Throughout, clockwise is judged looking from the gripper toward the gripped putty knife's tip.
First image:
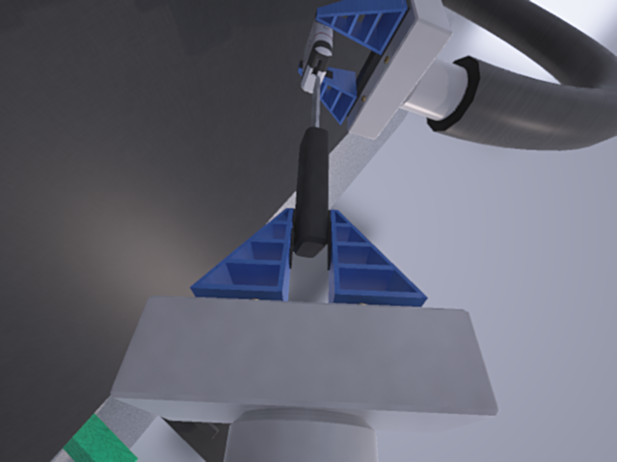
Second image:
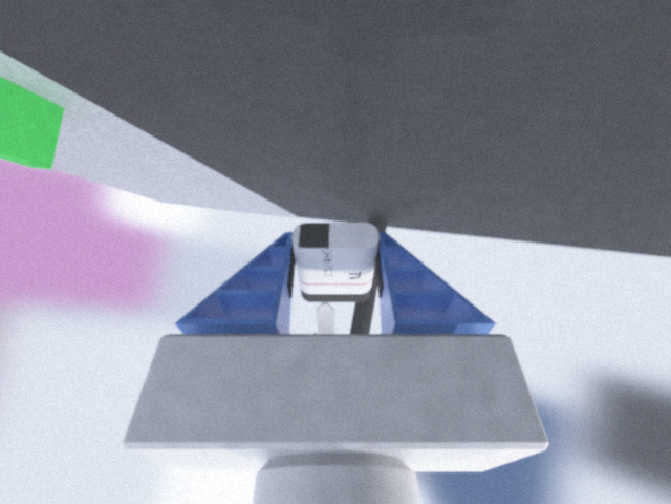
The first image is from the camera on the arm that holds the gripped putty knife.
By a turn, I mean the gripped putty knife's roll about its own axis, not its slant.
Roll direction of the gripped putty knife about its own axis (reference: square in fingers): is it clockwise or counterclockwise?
clockwise
